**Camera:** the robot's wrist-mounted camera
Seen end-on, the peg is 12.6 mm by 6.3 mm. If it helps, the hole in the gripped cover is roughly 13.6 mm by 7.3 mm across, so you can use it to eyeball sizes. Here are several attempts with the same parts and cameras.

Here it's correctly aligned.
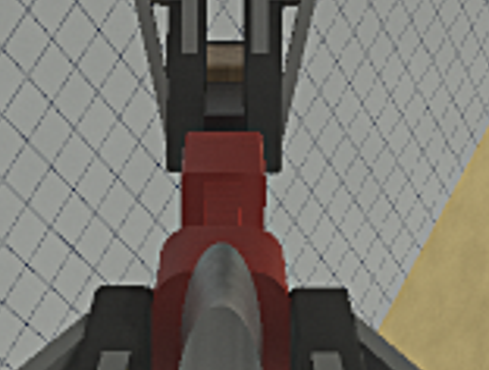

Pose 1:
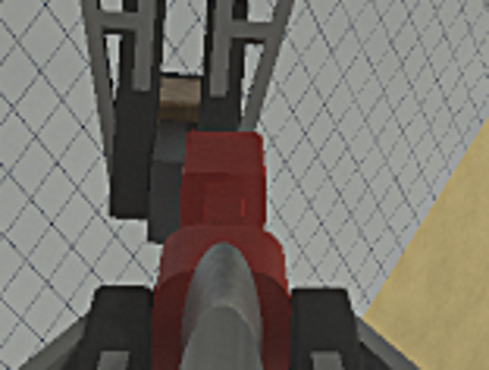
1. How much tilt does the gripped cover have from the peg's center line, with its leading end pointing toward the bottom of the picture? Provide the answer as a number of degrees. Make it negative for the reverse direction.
0
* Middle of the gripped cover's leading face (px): (223, 189)
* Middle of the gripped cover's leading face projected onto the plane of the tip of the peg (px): (223, 187)
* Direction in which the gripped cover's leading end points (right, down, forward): [0.00, -0.28, 0.96]

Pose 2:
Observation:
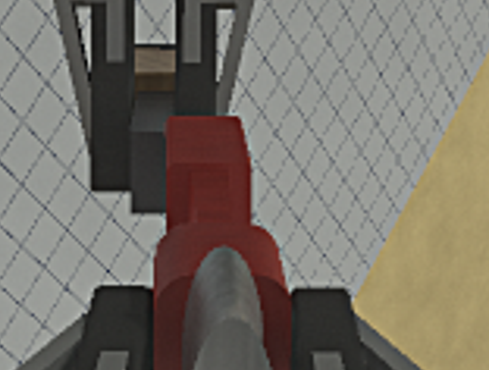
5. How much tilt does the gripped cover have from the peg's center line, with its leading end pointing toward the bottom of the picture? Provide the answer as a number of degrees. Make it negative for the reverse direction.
-1
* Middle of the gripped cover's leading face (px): (203, 174)
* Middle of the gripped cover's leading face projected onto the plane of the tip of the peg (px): (203, 171)
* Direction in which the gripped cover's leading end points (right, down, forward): [-0.04, -0.32, 0.95]

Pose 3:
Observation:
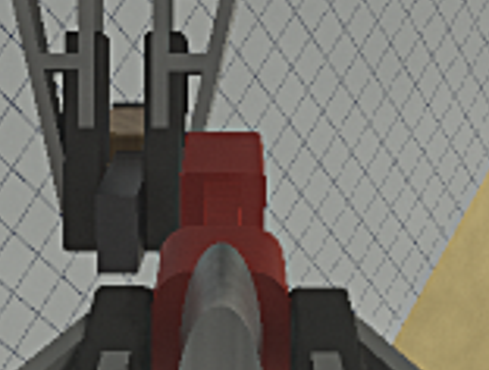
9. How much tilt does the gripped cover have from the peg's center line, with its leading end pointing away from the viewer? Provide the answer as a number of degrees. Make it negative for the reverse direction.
1
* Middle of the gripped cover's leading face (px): (223, 189)
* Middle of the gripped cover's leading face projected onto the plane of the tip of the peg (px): (225, 176)
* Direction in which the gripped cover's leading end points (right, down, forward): [0.00, -0.28, 0.96]

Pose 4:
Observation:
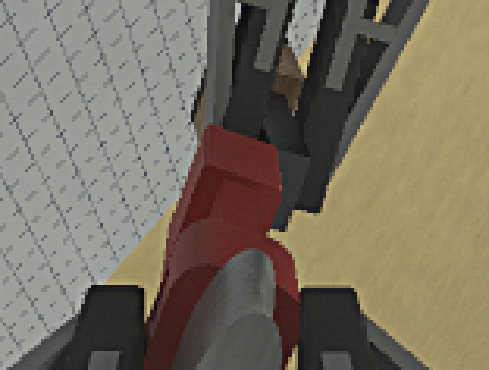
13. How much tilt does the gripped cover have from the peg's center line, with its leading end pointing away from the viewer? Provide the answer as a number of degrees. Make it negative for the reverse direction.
10
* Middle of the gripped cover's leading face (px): (222, 189)
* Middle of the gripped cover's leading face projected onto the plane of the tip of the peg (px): (218, 176)
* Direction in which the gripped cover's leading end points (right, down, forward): [0.00, -0.28, 0.96]
